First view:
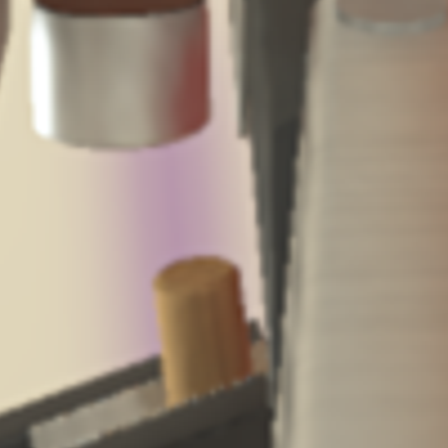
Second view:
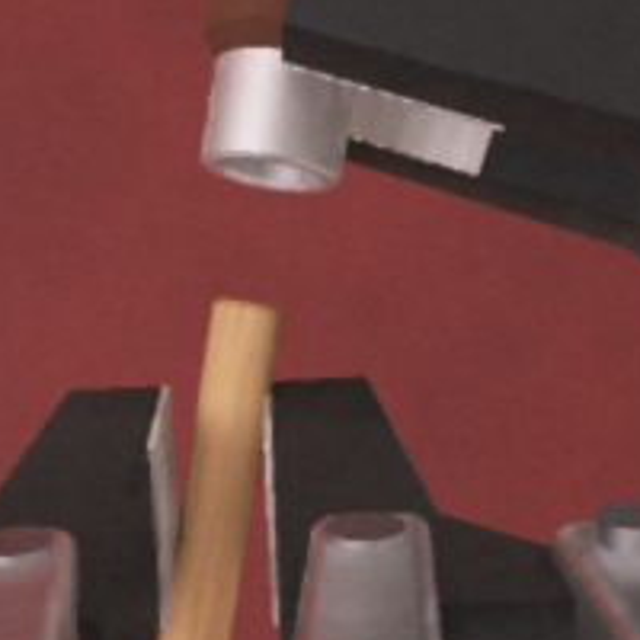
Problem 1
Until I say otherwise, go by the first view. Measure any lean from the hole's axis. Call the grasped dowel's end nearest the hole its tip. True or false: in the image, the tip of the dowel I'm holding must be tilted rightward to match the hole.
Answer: True

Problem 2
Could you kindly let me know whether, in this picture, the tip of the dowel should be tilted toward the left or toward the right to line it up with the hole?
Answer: The tip should be tilted toward the right.

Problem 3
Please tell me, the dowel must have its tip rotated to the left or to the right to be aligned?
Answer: To the right.

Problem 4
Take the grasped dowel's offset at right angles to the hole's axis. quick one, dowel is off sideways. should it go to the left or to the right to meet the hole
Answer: to the left

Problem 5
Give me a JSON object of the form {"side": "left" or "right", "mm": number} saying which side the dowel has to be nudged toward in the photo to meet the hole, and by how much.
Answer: {"side": "left", "mm": 5}
